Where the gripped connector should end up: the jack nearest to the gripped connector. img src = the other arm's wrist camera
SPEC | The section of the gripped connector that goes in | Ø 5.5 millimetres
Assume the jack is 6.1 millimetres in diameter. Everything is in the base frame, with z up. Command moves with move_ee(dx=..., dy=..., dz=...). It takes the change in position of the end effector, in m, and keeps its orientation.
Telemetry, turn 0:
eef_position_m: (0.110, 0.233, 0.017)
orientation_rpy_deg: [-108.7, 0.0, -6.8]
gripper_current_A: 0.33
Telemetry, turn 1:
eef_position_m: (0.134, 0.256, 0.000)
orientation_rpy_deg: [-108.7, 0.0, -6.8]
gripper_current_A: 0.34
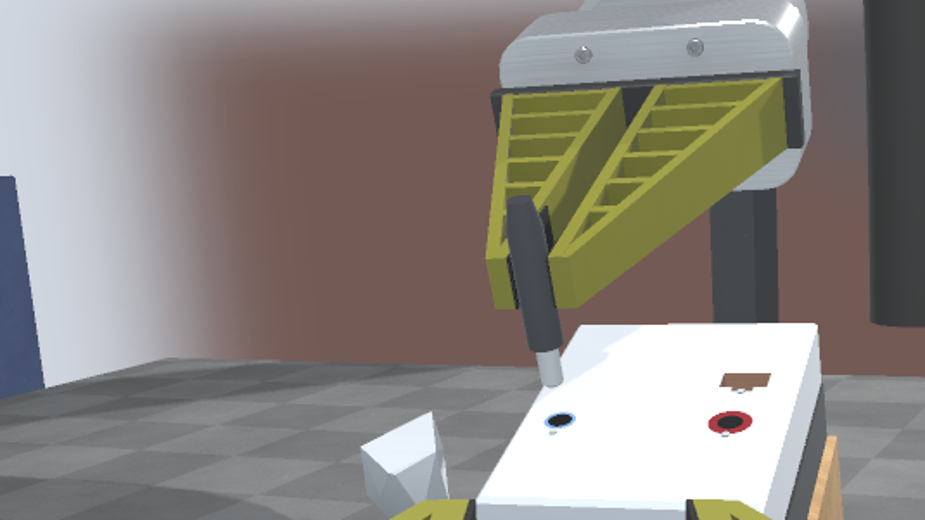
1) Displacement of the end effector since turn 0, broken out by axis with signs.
(0.024, 0.023, -0.017)

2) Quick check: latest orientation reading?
[-108.7, 0.0, -6.8]
